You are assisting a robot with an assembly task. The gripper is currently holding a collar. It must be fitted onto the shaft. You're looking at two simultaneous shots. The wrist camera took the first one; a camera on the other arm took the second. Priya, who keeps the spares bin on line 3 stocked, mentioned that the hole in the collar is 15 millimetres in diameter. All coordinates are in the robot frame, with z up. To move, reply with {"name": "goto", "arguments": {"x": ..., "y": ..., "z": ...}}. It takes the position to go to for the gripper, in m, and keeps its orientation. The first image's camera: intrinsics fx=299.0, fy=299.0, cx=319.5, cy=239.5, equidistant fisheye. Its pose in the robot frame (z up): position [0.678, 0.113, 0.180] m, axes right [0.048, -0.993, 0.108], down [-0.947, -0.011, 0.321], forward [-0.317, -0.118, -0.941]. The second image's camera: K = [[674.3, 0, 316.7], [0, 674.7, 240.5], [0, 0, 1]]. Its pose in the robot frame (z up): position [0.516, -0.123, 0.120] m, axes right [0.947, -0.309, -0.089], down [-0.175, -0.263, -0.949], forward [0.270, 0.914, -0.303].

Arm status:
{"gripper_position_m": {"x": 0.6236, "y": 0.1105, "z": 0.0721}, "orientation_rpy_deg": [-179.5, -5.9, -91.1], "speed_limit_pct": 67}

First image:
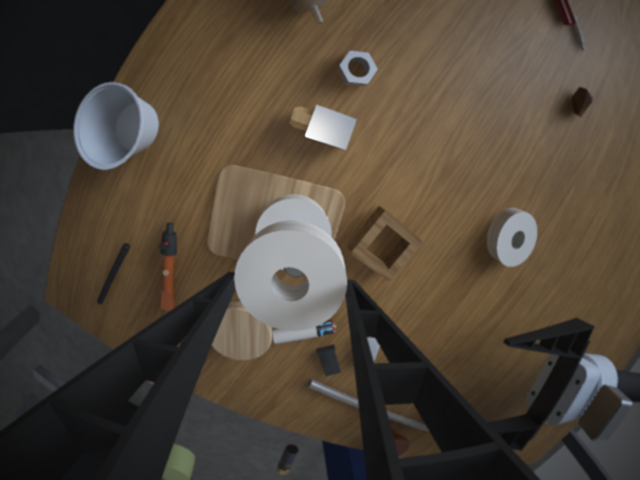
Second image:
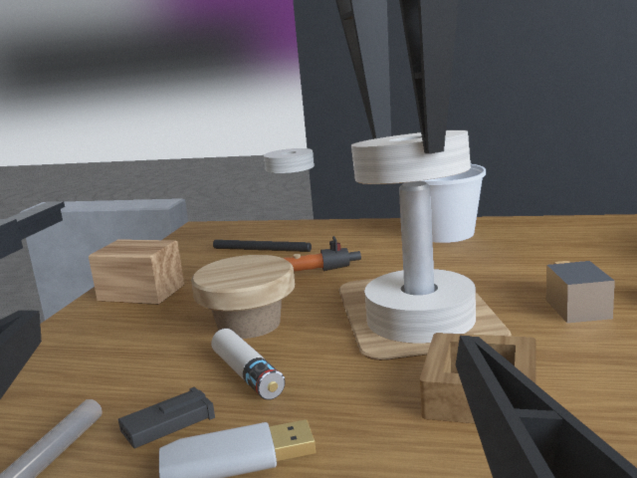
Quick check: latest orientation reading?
[-179.5, -5.9, -91.1]

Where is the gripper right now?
{"x": 0.6236, "y": 0.1105, "z": 0.0721}

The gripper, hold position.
{"name": "goto", "arguments": {"x": 0.6236, "y": 0.1105, "z": 0.0721}}
